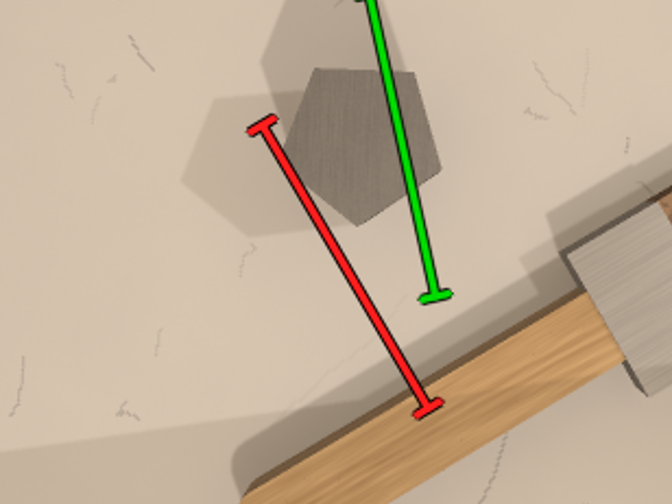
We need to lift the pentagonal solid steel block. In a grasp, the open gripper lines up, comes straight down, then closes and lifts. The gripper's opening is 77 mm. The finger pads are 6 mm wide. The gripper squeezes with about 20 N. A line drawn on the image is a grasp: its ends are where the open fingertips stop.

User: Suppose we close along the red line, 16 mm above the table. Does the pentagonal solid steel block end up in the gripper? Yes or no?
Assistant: No
